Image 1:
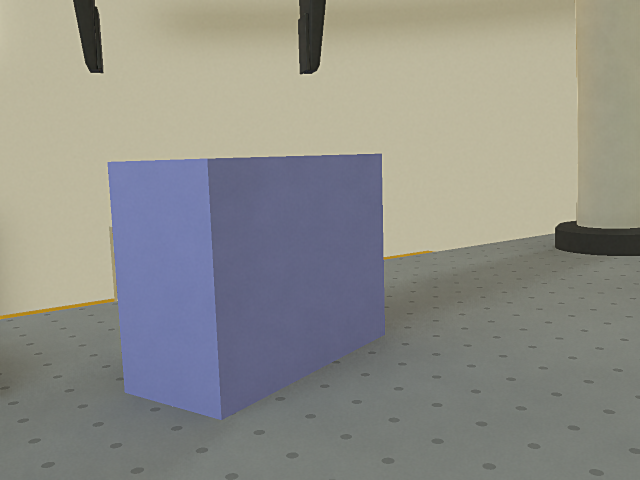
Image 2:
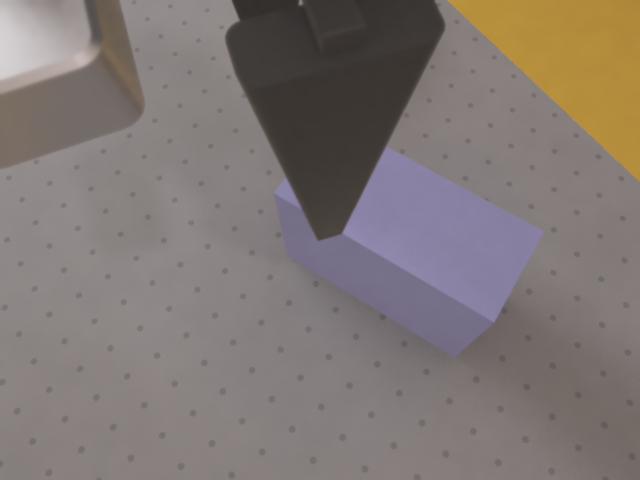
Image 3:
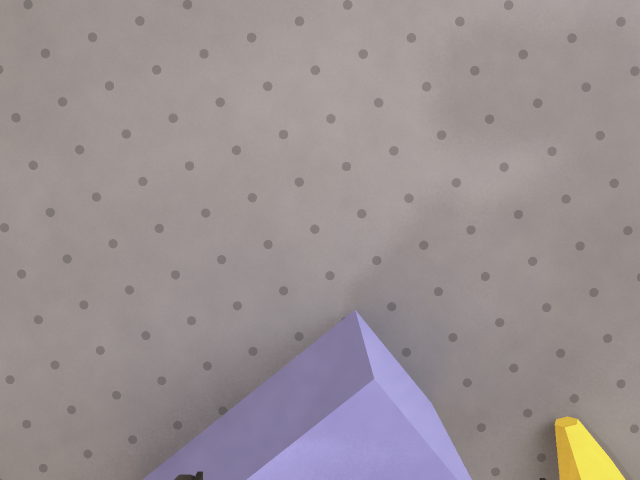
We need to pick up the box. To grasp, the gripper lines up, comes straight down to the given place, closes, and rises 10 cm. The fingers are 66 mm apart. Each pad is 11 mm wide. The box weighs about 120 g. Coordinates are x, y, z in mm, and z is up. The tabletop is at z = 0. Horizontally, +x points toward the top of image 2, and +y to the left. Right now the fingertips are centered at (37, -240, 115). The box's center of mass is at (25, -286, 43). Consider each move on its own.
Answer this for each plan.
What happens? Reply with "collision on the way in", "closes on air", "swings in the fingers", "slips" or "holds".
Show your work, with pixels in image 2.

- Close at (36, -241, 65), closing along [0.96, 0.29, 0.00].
Open fingertips: (292, 156) and (329, 271)
Their height above the table: 65 mm
Way in: clear.
The fingers overlap it by 22 mm from their tips.
They meet a corner or a slope.
That's too steep for friction to hold.
Answer: slips

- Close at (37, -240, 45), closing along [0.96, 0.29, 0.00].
Open fingertips: (292, 172) and (327, 280)
Their height above the table: 45 mm
Way in: clear.
The fingers overlap it by 41 mm from their tips.
They meet a corner or a slope.
That's too steep for friction to hold.
Answer: slips

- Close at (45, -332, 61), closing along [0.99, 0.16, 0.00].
Open fingertips: (471, 141) and (506, 256)
Their height above the table: 61 mm
Way in: a finger hits the box at (532, 238).
Answer: collision on the way in

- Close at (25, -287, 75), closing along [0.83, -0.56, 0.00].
Open fingertips: (367, 277) and (439, 171)
Their height above the table: 75 mm
Way in: clear.
The fingers overlap it by 12 mm from their tips.
Width at the pads: 49 mm
Once gripped, the pads press on it head-on.
Weight: about 120 g
Center of mass: (396, 245), 2 mm horizontally from the middle of where it's gripped
The pads can hold that.
Answer: holds

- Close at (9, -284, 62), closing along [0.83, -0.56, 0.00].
Open fingertips: (361, 317) and (432, 210)
Their height above the table: 62 mm
Way in: a finger hits the box at (431, 183).
Answer: collision on the way in
